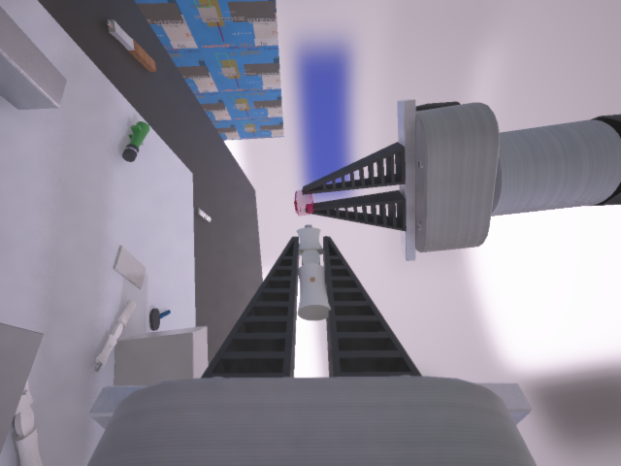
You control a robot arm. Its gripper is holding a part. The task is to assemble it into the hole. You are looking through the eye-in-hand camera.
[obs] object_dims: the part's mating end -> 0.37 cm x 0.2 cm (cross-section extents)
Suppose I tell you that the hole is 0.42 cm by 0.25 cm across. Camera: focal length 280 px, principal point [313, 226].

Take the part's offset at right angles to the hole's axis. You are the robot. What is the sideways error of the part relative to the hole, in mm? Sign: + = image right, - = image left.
+2 mm
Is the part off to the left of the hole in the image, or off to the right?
It's off to the right.
